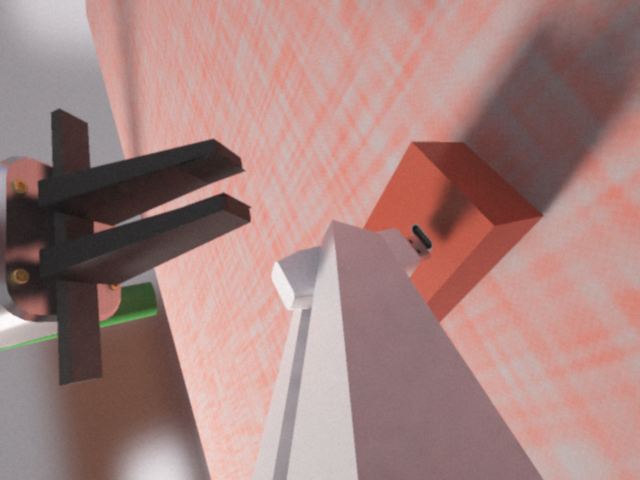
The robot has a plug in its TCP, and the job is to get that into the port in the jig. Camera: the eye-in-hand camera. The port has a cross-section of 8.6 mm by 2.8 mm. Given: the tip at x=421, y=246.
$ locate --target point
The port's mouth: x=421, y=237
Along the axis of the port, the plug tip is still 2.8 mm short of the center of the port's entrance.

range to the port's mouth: 10.9 cm

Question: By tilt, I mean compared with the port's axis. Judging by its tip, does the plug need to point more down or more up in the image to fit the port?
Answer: down

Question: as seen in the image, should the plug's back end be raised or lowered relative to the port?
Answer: it should be raised.

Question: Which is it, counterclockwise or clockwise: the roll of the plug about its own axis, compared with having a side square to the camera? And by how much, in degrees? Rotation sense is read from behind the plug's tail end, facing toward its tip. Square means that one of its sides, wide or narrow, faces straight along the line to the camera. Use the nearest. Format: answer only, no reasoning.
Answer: counterclockwise, 30.7°
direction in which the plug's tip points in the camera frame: [0.84, -0.20, 0.51]

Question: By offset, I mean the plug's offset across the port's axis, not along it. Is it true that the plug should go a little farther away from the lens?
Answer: Yes
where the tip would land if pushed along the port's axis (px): x=428, y=245

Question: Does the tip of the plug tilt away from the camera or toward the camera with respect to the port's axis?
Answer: toward

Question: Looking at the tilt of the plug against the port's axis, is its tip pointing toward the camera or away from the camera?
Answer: toward

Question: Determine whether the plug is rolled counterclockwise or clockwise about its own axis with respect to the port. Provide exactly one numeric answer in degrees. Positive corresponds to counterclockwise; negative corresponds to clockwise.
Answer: 0.0
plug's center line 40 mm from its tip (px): x=290, y=283
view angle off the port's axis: 42.4°
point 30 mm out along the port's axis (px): x=334, y=254
